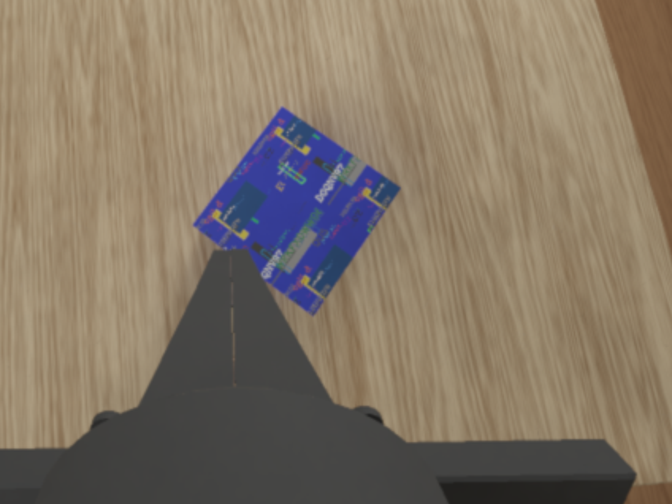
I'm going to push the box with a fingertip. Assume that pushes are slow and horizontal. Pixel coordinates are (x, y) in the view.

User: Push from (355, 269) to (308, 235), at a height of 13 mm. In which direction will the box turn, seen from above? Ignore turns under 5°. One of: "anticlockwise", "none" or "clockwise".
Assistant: none

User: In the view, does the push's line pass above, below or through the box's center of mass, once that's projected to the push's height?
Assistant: Through it

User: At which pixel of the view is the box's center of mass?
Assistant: (287, 213)

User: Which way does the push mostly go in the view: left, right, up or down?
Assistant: left
